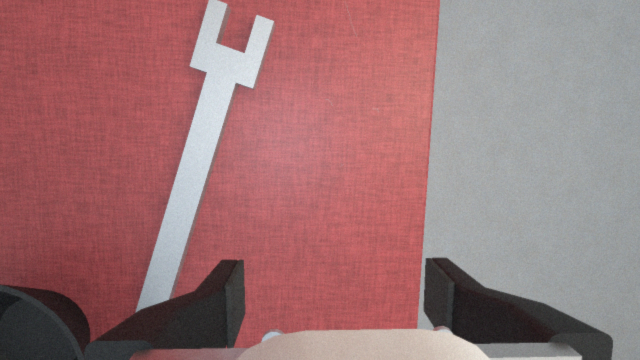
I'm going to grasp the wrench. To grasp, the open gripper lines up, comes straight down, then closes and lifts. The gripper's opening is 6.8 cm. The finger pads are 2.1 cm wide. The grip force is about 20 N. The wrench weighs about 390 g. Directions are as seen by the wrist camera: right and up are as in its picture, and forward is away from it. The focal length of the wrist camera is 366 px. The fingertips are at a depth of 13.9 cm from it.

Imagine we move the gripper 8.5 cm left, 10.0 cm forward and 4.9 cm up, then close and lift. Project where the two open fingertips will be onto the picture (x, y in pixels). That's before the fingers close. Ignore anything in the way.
[145, 166] and [250, 166]

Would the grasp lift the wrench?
Yes.

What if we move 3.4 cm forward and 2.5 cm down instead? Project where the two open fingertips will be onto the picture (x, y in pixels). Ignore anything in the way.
[258, 319] and [402, 317]

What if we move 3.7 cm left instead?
[145, 287] and [326, 285]
